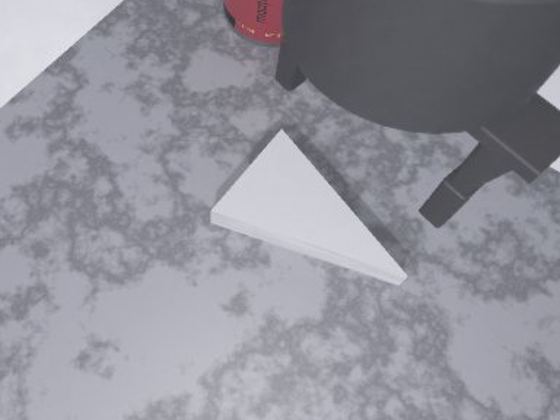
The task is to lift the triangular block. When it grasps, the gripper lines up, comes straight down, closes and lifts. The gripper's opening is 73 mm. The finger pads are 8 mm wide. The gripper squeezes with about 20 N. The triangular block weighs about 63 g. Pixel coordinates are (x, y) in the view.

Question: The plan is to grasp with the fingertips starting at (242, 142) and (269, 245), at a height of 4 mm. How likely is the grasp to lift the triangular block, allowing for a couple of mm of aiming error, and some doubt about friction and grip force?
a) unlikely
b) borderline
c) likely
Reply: b
